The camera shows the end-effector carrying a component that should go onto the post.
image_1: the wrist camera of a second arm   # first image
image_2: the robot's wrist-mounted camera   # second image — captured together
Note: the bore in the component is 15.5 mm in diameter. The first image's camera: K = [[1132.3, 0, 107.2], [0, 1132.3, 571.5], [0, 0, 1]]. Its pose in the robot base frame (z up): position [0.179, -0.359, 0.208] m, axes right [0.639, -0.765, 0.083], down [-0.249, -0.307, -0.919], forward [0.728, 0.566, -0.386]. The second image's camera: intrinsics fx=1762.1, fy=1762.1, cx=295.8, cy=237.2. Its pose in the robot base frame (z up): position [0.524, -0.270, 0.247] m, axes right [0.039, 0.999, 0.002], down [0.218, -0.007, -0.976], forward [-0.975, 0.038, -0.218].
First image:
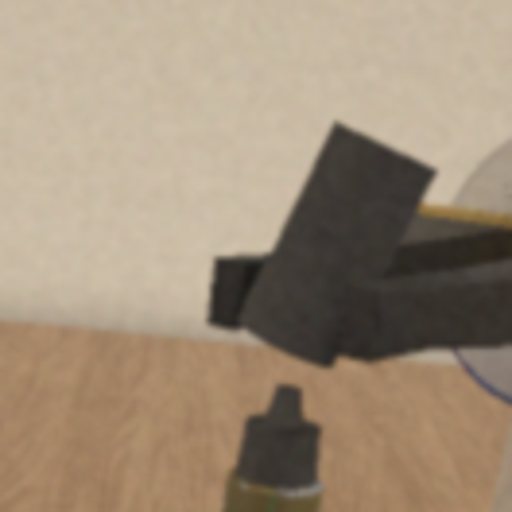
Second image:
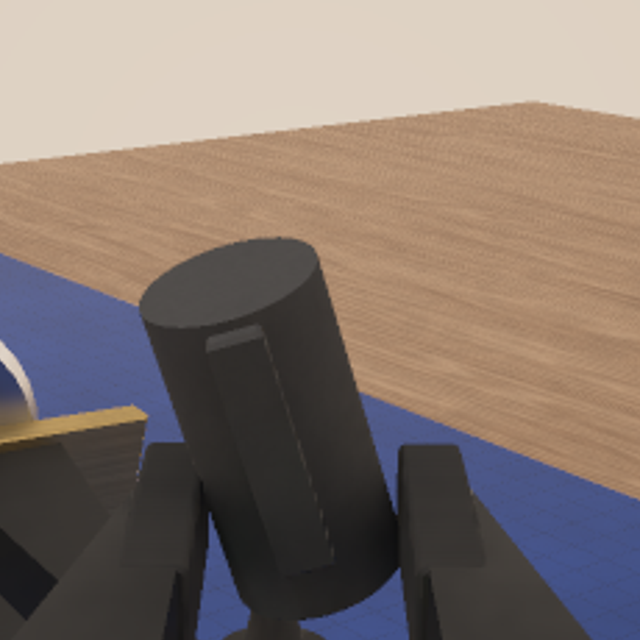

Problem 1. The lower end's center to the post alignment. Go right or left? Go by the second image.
Left
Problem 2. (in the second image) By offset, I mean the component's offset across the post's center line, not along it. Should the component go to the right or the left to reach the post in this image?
The left
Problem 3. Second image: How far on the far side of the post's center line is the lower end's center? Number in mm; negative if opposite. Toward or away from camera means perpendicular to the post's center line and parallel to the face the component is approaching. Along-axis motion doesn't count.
-5.2
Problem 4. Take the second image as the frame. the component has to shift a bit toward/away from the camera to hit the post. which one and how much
away, 5.2 mm
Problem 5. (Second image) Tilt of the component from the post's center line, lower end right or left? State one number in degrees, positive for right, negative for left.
+16
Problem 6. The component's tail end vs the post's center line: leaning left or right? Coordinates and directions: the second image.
Left
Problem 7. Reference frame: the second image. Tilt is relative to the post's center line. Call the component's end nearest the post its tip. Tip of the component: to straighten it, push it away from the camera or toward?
Toward
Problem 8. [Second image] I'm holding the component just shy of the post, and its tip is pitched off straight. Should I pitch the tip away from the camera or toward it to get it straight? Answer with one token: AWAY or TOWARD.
TOWARD
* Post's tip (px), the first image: (288, 387)
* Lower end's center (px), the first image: (285, 344)
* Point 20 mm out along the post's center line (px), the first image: (306, 264)
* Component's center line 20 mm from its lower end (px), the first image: (341, 233)
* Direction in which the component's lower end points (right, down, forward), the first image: [-0.40, 0.83, 0.40]
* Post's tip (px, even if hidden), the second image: (273, 597)
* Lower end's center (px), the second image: (320, 567)
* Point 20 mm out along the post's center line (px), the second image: (273, 424)
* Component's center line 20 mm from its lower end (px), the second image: (269, 407)
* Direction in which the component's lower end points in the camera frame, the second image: [0.27, 0.88, 0.38]
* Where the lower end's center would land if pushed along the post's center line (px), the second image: (320, 617)
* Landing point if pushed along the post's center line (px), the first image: (280, 377)
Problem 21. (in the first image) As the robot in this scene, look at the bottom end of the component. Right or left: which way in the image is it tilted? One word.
left
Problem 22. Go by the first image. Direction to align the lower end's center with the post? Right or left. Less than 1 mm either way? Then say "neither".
Right
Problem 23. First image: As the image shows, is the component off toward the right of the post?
No
